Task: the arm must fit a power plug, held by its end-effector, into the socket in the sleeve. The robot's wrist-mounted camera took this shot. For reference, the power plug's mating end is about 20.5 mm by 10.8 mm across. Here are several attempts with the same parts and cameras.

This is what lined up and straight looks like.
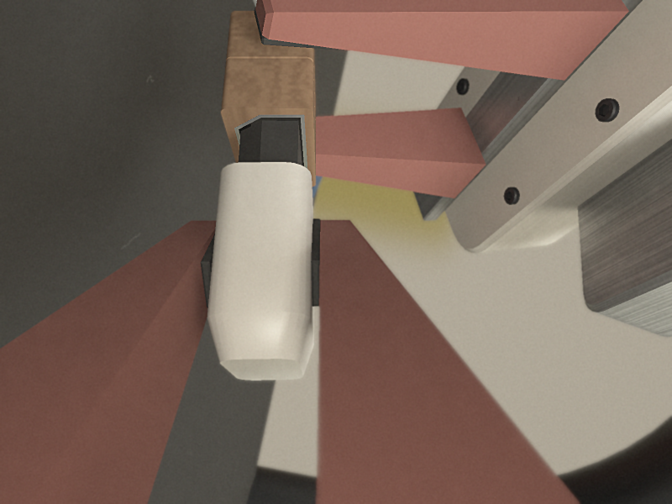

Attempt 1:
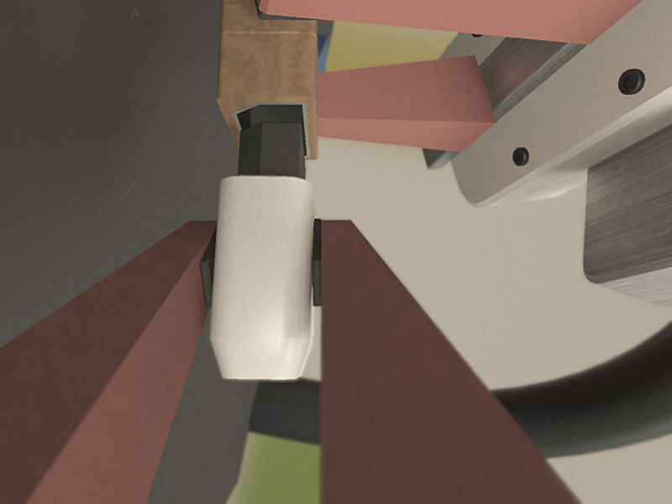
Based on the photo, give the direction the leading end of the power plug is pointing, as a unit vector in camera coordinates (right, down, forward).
[0.01, -0.98, 0.21]
